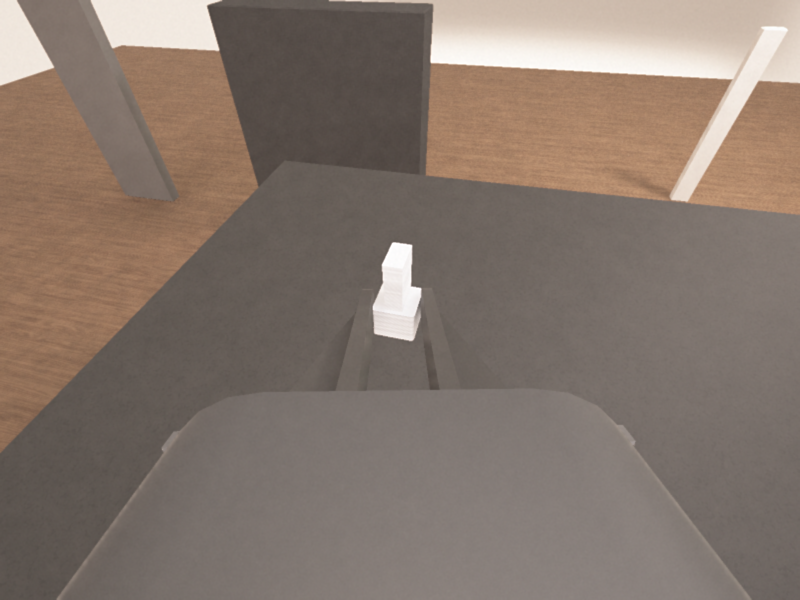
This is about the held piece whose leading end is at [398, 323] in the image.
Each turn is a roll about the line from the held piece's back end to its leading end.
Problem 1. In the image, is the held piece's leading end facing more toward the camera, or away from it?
away
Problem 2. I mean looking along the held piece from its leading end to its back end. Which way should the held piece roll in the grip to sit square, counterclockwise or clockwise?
clockwise
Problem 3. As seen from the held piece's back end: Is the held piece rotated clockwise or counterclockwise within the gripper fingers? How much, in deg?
clockwise, 15°
